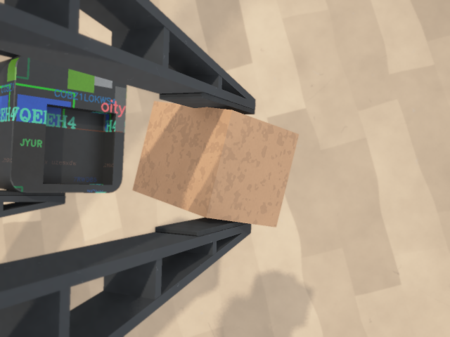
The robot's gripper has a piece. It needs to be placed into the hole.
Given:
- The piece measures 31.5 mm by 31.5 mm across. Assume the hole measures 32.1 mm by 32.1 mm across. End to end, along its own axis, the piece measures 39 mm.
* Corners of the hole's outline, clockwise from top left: [47, 103], [116, 113], [112, 185], [42, 183]
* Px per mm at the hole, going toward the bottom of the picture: 2.4
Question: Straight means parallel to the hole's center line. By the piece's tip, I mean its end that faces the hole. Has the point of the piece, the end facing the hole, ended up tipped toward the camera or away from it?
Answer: Away from it
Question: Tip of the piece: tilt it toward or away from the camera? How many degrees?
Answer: Toward, 3°
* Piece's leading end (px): [178, 154]
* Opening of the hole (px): [81, 146]
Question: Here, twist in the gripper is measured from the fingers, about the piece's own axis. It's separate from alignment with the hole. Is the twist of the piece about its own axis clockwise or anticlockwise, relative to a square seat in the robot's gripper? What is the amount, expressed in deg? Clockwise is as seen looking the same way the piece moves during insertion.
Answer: Clockwise, 9°
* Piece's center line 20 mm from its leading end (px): [214, 163]
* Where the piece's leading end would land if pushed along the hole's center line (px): [103, 153]
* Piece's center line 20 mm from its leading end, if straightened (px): [216, 154]
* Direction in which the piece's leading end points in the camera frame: [-0.67, -0.16, 0.73]
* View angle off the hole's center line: 29°
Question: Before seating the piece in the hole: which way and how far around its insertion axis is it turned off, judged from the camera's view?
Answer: clockwise 7°
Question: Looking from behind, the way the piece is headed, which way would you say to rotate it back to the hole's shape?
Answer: Counterclockwise.
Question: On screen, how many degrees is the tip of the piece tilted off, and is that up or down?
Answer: 8°, up
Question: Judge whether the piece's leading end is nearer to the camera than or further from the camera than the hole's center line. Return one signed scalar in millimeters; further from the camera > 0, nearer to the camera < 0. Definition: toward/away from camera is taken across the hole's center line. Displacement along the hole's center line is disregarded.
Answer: +10.4
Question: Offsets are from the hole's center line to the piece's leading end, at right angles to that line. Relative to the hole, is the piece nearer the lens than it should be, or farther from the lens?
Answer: Farther
